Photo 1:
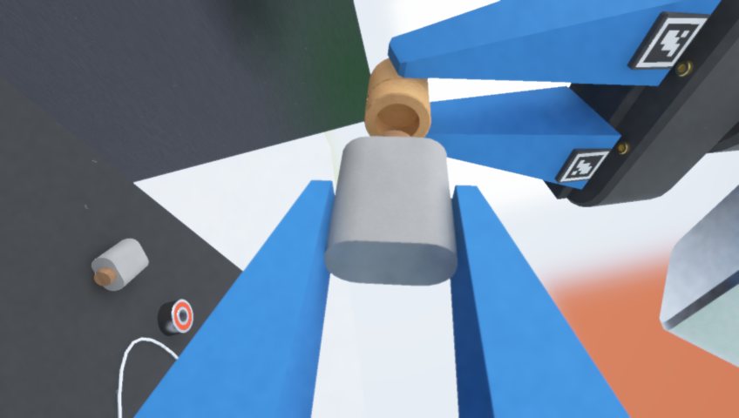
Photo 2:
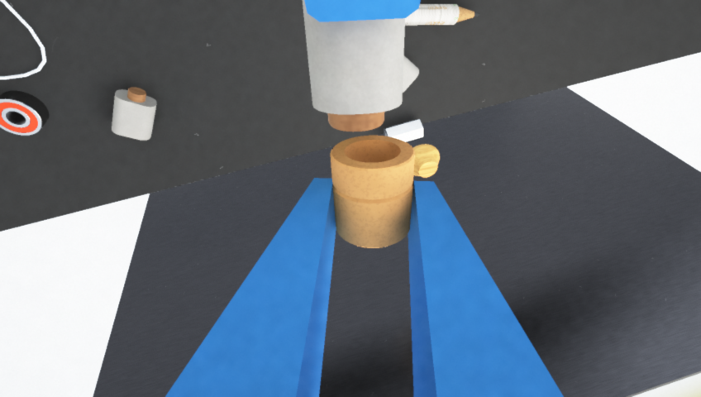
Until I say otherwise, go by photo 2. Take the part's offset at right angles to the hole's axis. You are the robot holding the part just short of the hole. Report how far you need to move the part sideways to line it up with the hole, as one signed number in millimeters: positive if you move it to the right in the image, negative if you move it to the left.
+3.8 mm
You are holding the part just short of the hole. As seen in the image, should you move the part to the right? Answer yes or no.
Yes
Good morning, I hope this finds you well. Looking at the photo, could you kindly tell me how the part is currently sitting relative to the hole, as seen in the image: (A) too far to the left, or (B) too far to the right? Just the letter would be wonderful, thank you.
A
